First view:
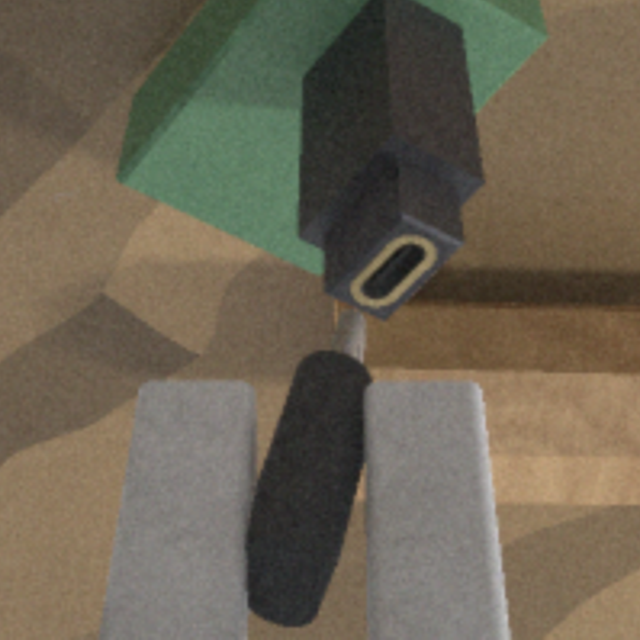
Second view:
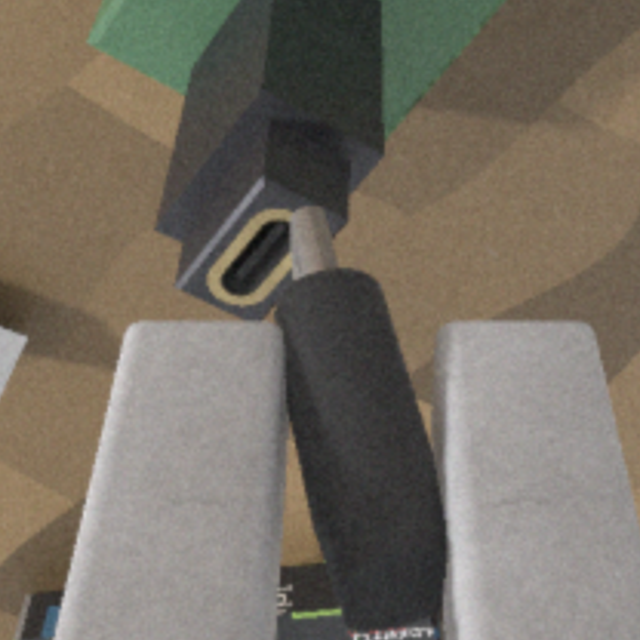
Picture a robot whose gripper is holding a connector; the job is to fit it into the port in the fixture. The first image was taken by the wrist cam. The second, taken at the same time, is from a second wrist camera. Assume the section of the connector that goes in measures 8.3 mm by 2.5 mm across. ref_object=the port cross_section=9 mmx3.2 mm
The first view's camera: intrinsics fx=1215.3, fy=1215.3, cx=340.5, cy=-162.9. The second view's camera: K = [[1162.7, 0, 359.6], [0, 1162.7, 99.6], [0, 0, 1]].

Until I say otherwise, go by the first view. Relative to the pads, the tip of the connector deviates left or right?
Right
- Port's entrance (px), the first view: [393, 271]
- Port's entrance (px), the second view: [259, 258]
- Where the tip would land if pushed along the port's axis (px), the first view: [351, 307]
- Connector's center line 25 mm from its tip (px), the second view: [392, 570]

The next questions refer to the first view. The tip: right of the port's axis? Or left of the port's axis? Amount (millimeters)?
Left, 4 mm
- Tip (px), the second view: [307, 242]
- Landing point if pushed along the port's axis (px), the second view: [309, 207]

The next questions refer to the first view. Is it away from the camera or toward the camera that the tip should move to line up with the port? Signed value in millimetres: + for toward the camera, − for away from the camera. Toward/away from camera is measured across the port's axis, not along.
+5
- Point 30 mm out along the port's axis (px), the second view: [217, 617]
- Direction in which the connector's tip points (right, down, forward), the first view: [0.22, -0.35, 0.91]
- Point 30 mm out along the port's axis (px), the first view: [409, 581]
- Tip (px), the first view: [352, 341]

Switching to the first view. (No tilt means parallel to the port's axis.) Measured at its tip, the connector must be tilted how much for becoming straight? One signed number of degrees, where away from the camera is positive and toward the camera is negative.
-9°

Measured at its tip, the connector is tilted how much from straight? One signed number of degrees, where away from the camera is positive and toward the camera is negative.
+9°

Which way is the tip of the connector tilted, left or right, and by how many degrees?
Right, 13 degrees

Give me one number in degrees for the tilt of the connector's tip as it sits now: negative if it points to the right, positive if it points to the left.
-13°
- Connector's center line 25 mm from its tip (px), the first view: [284, 569]

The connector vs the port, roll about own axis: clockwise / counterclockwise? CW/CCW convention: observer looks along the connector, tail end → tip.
Counterclockwise

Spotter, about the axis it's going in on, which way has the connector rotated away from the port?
Counterclockwise
